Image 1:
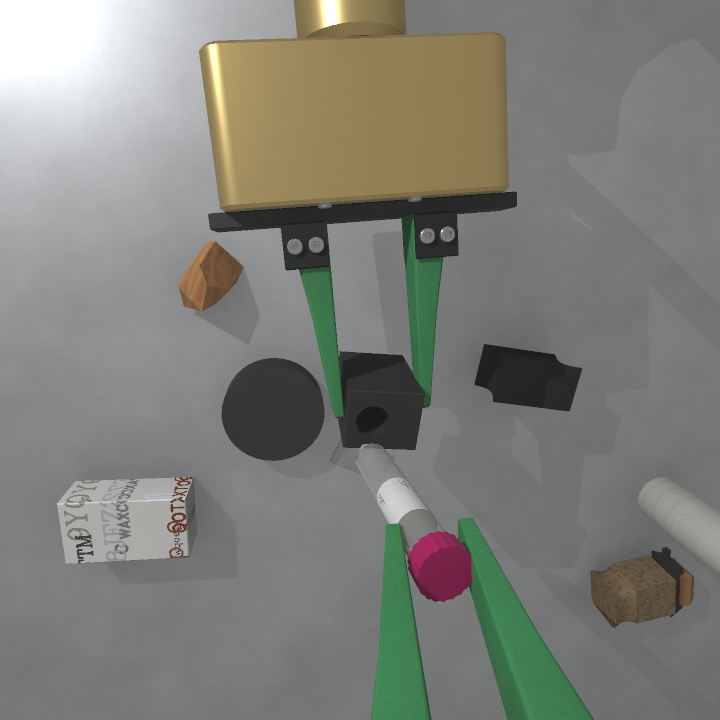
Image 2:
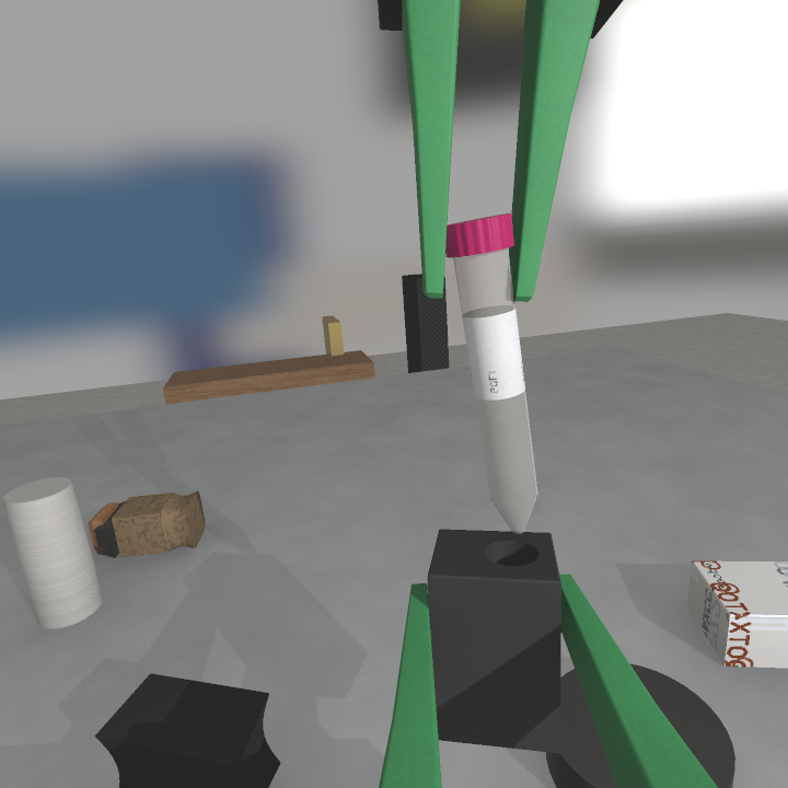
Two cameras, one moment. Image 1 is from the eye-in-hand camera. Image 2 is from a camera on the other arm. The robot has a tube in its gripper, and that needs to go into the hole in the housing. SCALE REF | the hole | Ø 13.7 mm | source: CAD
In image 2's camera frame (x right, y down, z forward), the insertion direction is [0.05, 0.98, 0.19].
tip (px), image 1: (364, 447)
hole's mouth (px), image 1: (372, 421)
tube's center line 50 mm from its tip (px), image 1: (403, 508)
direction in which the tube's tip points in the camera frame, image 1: [-0.24, -0.22, 0.94]
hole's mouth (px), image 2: (511, 552)
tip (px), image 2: (518, 530)
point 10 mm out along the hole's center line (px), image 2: (510, 515)
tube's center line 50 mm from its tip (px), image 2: (494, 358)
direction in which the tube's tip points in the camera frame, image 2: [0.19, 0.94, 0.30]
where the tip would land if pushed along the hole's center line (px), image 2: (518, 532)
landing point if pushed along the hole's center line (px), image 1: (364, 447)
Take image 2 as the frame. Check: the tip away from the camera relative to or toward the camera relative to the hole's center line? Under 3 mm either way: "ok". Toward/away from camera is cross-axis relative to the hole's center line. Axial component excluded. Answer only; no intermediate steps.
away
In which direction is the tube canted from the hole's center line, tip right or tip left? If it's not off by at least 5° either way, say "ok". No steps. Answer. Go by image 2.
right
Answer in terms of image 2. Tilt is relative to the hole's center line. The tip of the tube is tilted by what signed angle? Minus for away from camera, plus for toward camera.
-8°
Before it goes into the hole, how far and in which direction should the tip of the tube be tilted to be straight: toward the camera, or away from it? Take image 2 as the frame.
8° toward the camera
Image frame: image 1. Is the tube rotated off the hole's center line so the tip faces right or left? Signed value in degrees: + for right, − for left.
-9
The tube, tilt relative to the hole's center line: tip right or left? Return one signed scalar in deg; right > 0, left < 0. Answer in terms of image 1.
-9
